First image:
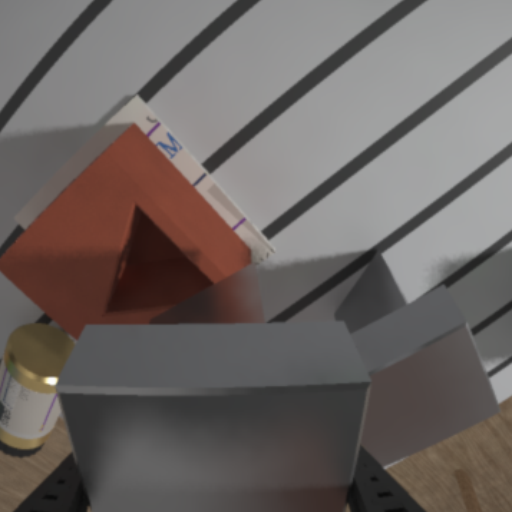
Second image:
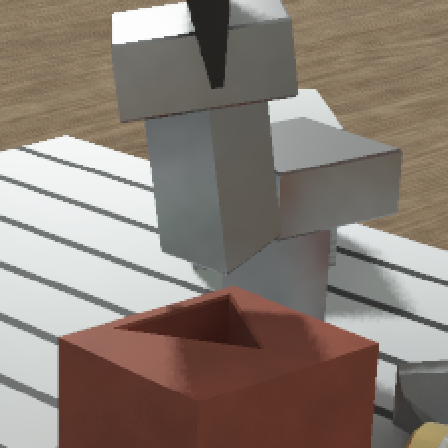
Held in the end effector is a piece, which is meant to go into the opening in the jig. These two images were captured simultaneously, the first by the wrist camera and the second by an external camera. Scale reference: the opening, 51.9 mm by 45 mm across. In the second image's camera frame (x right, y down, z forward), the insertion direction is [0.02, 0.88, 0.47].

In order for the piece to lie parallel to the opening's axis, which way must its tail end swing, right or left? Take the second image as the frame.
right
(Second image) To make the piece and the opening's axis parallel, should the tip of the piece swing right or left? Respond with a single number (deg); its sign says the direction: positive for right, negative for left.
-8.4
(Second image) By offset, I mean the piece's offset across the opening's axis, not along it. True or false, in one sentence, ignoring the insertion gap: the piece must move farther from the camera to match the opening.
False, it must not move farther from the camera.
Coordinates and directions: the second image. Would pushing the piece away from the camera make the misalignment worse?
Yes
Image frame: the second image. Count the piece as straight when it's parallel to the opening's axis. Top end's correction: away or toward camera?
toward
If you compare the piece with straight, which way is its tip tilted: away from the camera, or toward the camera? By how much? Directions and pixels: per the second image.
Toward the camera, 1.8 degrees
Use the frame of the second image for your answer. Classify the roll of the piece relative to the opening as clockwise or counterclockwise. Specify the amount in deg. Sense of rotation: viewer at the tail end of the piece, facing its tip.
clockwise, 38.9°
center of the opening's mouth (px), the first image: x=154, y=275
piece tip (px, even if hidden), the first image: x=219, y=317
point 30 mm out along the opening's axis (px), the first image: x=140, y=322
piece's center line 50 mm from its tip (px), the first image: x=217, y=402
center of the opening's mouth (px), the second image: x=202, y=323
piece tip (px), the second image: x=223, y=255
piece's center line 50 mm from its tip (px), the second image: x=207, y=115
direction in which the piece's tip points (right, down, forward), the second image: [0.16, 0.89, 0.43]
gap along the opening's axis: 15.7 mm
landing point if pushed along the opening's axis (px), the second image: x=221, y=297
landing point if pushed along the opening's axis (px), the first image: x=221, y=293
